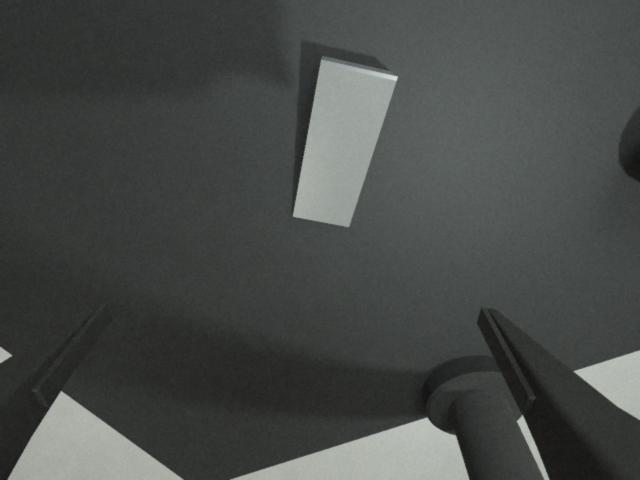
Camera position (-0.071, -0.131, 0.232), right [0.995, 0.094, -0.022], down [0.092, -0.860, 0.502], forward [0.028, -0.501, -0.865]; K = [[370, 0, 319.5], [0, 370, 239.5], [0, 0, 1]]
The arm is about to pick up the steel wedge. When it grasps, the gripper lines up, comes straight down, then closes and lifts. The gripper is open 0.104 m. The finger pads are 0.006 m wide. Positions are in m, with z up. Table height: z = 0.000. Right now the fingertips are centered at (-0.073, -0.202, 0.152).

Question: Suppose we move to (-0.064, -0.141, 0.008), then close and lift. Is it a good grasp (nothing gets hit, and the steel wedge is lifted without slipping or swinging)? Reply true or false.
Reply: false

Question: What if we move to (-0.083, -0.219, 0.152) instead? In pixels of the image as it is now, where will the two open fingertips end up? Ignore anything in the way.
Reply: (89, 350) and (430, 354)
